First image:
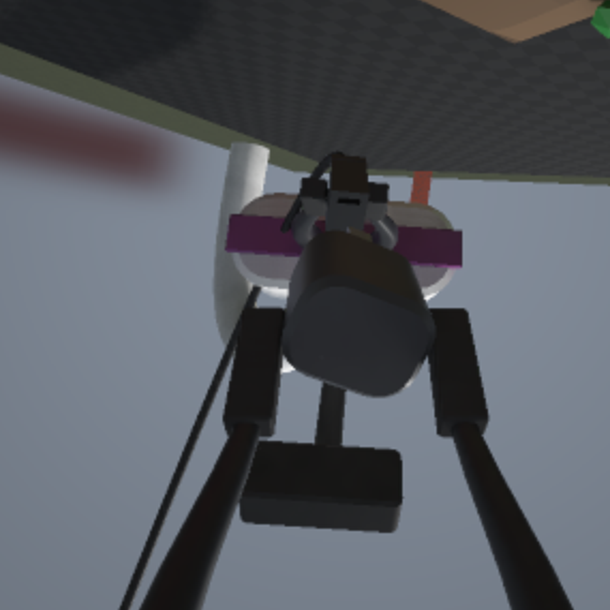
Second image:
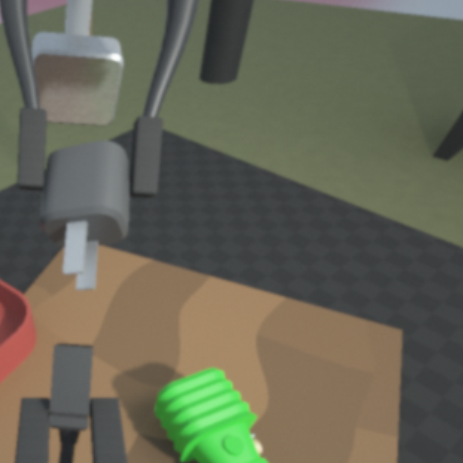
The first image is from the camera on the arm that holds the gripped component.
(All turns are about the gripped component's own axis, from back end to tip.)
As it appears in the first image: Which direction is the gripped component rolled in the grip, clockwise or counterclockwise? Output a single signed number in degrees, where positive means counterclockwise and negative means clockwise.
-23

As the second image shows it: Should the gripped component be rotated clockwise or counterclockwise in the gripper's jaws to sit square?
Clockwise
